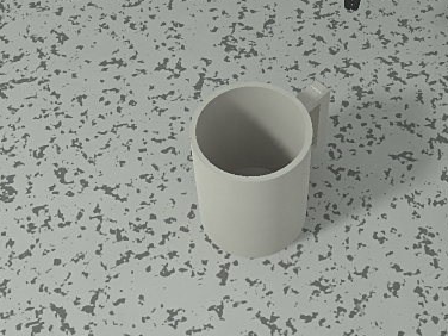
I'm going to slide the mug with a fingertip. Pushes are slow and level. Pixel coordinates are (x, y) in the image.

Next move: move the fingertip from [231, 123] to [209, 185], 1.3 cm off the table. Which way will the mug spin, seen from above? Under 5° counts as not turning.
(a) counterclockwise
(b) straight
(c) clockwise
a
